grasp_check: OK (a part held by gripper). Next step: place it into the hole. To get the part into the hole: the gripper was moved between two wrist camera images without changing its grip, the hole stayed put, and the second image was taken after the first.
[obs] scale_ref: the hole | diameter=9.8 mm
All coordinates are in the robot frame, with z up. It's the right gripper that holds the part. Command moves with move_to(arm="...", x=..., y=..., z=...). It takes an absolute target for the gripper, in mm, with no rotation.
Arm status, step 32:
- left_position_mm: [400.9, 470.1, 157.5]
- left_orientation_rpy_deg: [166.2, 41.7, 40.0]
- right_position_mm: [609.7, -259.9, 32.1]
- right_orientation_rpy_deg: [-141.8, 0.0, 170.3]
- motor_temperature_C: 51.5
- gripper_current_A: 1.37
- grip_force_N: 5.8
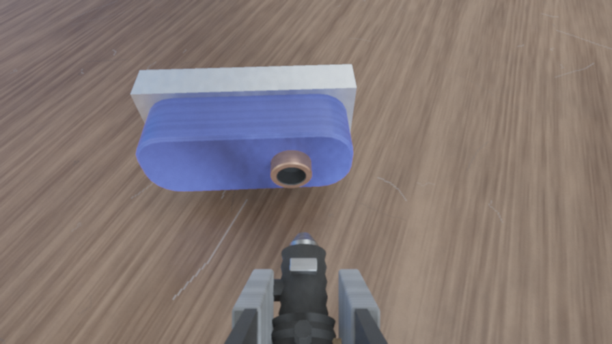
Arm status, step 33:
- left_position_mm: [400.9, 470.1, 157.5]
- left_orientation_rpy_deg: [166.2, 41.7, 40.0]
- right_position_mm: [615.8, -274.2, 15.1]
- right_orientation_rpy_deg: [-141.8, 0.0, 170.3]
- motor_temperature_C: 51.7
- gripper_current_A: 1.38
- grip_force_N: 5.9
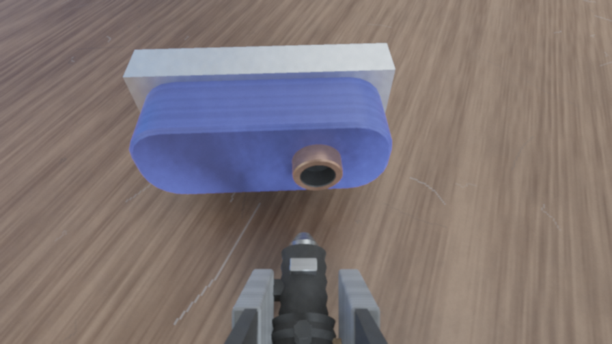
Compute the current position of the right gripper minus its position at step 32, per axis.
[6.1, -14.3, -17.0]
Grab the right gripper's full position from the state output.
[615.8, -274.2, 15.1]
